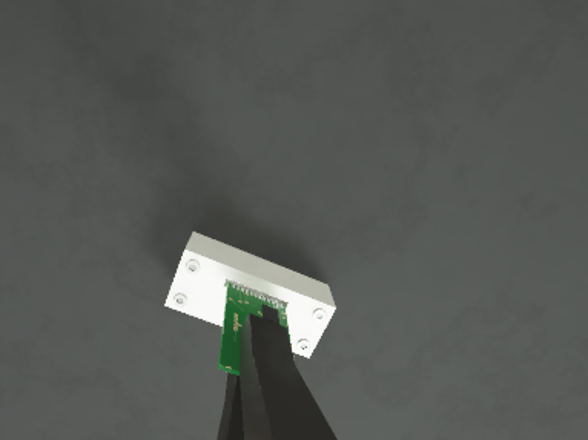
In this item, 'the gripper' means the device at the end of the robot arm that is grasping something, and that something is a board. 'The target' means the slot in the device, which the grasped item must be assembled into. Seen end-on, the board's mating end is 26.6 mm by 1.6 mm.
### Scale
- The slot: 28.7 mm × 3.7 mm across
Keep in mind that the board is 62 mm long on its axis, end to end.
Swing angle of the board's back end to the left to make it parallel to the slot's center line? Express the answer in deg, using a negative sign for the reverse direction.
1.4

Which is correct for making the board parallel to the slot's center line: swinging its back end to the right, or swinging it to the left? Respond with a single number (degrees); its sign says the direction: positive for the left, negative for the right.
1.4

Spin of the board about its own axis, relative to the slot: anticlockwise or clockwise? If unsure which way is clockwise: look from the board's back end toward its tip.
clockwise

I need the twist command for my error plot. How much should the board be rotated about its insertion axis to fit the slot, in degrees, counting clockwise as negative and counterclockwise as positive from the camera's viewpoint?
2.5°
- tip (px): (256, 295)
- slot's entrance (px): (256, 294)
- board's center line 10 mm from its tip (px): (256, 305)
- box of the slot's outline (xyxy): [223, 278, 288, 309]
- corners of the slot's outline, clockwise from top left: (226, 278), (288, 302), (285, 309), (223, 286)
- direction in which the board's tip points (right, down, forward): [-0.03, -0.47, 0.88]
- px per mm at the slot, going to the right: 2.3
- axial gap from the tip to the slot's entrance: 0.0015 m
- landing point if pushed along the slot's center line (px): (256, 293)
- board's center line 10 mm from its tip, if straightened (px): (256, 305)
